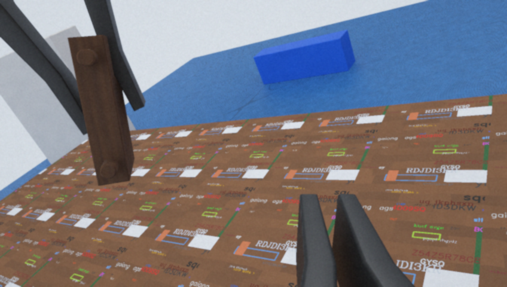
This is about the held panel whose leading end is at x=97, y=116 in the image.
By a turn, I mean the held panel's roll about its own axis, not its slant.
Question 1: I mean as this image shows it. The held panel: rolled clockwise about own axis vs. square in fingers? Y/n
Yes
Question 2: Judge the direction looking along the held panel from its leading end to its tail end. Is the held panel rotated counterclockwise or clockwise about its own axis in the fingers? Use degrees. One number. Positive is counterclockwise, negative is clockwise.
-19
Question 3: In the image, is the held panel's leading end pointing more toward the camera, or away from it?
Toward
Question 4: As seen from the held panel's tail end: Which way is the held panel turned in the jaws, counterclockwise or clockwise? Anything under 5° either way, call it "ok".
Counterclockwise
